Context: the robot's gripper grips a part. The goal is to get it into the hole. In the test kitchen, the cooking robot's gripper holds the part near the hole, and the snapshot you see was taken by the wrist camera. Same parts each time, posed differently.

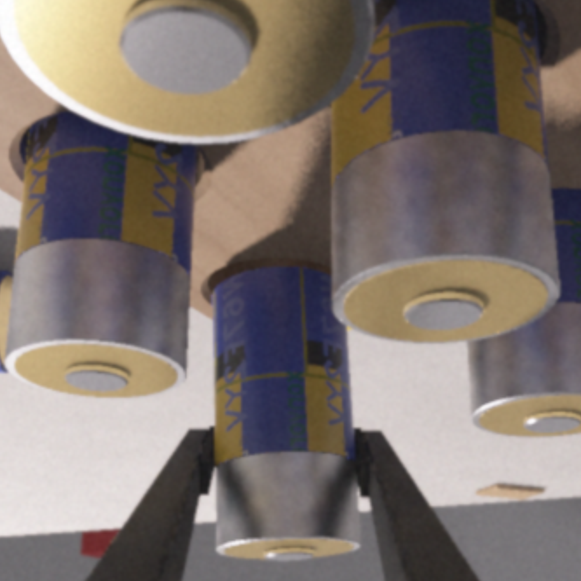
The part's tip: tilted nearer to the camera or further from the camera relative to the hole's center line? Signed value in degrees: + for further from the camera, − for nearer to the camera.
0
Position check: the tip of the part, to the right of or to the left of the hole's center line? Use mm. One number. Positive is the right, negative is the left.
0.2
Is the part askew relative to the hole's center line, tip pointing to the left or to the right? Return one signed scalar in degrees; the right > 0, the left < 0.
-3
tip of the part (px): [278, 294]
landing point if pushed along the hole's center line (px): [278, 279]
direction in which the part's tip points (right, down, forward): [-0.03, -0.96, 0.29]

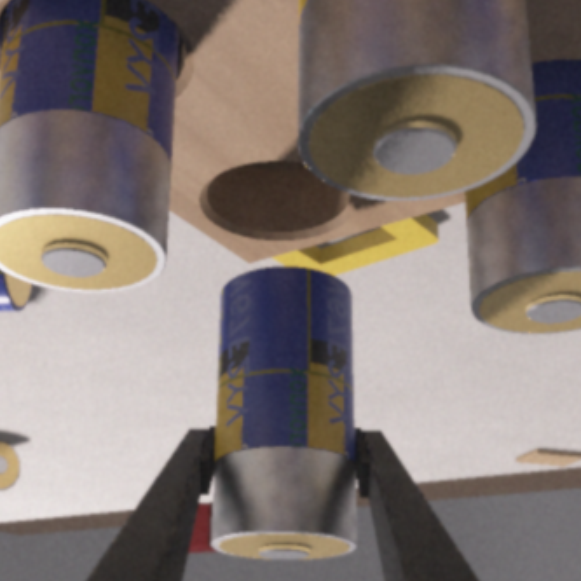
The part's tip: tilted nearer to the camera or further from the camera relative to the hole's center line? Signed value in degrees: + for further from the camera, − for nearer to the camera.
2
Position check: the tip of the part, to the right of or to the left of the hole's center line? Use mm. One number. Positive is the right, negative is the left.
1.8
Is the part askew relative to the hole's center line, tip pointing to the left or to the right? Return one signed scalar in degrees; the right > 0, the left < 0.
0
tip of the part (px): [286, 296]
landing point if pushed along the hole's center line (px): [286, 215]
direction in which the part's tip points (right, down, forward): [0.01, -0.94, 0.34]

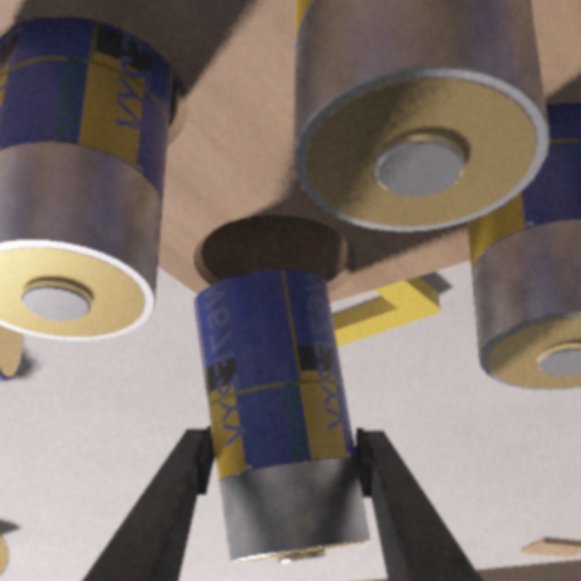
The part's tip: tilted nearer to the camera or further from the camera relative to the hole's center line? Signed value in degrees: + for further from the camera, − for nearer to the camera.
-13
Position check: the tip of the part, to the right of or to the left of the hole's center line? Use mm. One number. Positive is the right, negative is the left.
-2.7
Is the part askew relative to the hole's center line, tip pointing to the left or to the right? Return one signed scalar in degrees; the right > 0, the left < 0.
-10
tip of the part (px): [259, 292]
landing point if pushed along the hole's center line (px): [260, 270]
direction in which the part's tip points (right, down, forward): [-0.15, -0.97, 0.19]

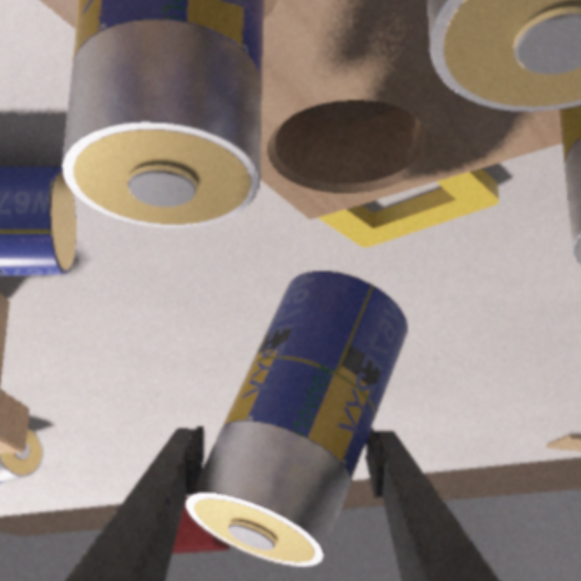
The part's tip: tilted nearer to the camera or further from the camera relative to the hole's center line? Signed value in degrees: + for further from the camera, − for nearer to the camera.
12
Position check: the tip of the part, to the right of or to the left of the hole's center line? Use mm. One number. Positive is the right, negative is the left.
-0.9
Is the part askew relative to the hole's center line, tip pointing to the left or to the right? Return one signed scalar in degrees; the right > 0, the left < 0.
20
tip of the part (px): [346, 311]
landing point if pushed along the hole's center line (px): [345, 201]
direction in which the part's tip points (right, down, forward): [0.37, -0.82, 0.43]

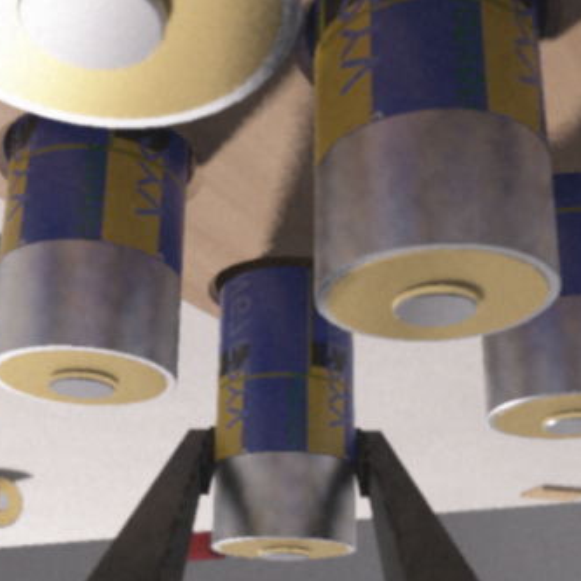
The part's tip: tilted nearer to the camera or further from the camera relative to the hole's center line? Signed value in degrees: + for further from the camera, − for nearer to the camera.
0
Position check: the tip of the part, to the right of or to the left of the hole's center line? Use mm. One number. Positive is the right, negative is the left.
-0.1
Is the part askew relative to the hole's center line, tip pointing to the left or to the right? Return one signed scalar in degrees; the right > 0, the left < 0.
0
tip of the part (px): [286, 294]
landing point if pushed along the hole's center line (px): [286, 293]
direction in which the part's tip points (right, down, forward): [0.02, -0.95, 0.30]

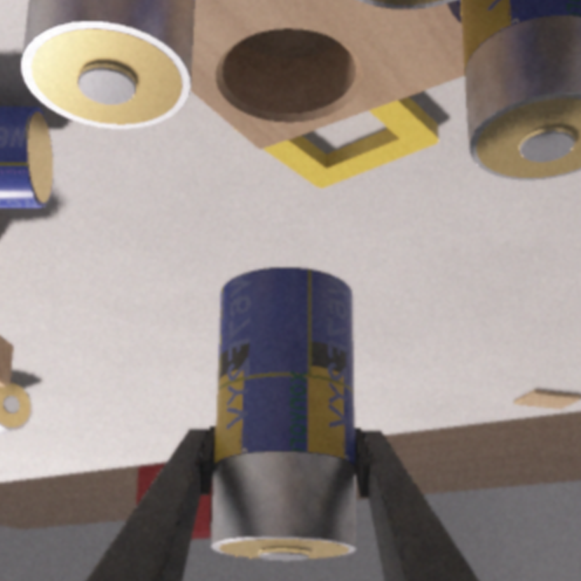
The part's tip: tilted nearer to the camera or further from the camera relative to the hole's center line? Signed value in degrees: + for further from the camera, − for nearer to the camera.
0
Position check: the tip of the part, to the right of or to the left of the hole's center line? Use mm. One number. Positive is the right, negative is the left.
0.0
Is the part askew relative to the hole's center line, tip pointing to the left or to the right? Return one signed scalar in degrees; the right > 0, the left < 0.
0
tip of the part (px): [286, 294]
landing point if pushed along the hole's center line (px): [288, 79]
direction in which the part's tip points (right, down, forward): [0.02, -0.95, 0.30]

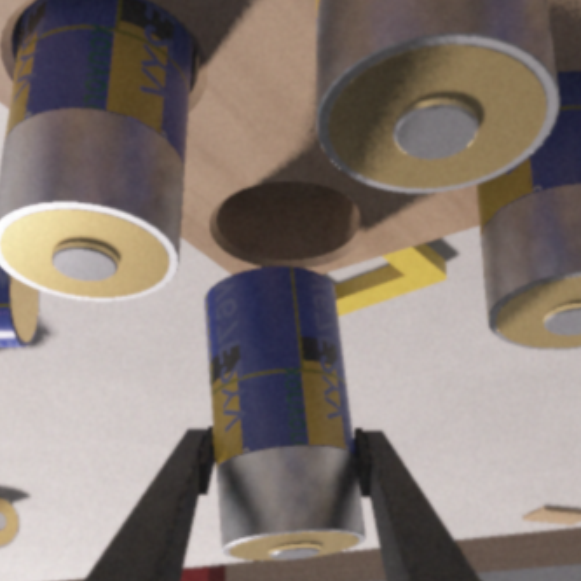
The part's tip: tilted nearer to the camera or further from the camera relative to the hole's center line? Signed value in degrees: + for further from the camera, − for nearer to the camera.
-2
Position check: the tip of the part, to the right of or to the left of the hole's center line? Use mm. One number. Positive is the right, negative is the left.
-3.5
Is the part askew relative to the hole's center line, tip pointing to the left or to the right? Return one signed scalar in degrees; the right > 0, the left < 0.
-6
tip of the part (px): [269, 296]
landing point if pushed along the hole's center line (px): [270, 242]
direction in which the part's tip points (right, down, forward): [-0.09, -0.94, 0.34]

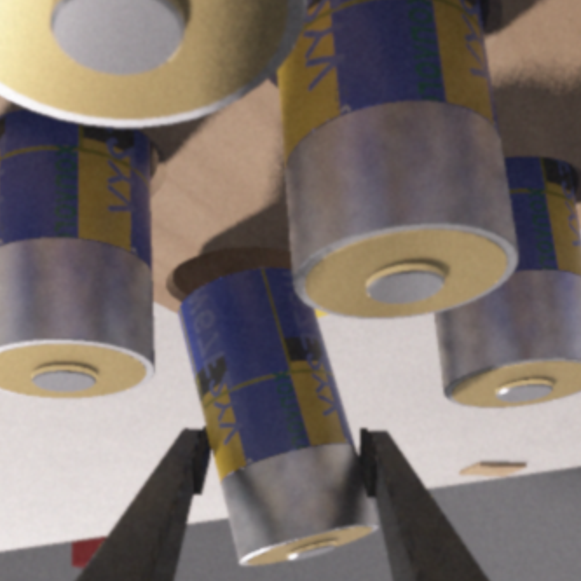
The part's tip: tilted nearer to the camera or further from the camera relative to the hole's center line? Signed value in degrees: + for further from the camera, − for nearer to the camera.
0
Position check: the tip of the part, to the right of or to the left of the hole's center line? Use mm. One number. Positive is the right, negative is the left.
-0.3
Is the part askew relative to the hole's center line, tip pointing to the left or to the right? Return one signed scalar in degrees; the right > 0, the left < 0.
-11
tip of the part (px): [242, 298]
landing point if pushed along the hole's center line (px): [240, 271]
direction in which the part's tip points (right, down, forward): [-0.25, -0.93, 0.28]
